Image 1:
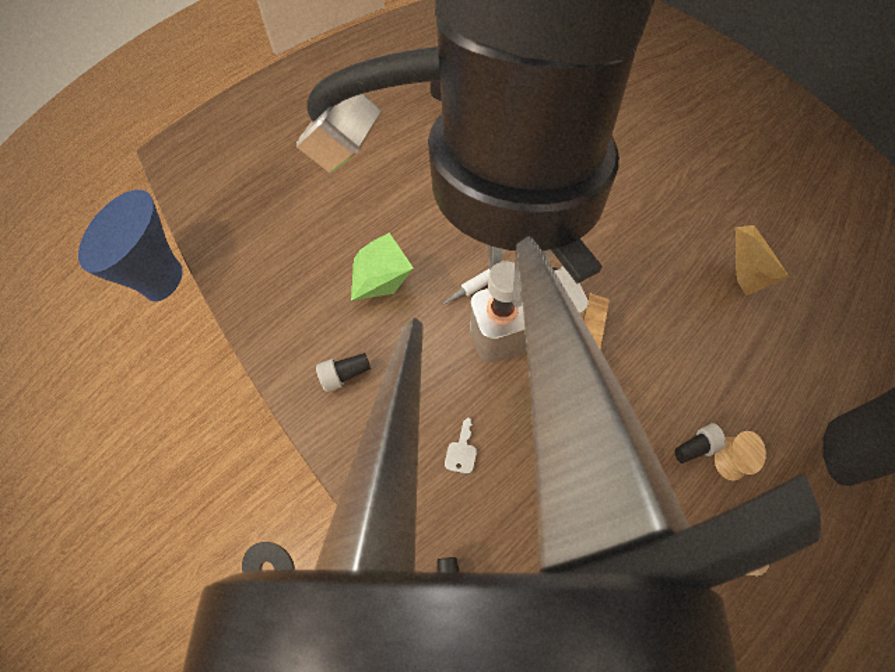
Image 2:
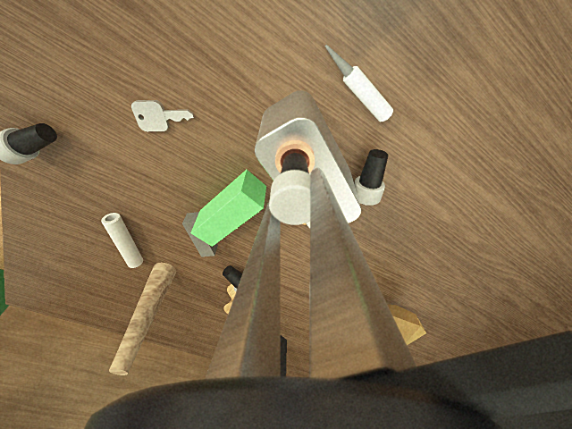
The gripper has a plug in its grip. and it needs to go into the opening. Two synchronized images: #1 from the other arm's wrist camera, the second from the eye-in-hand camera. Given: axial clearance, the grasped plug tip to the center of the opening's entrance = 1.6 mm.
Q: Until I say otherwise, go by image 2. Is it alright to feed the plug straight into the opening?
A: Yes. It's lined up and straight, so push it straight in.
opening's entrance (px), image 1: (502, 306)
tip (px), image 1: (503, 305)
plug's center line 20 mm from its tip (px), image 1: (505, 291)
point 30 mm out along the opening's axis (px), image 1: (506, 284)
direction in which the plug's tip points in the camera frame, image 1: [0.03, 0.42, 0.90]
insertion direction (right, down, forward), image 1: [0.03, 0.42, 0.90]
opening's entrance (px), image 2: (295, 162)
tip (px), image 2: (294, 163)
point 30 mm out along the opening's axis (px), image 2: (294, 193)
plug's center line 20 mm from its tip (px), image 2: (294, 183)
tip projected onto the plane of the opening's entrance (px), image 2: (294, 162)
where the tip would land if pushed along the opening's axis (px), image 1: (502, 306)
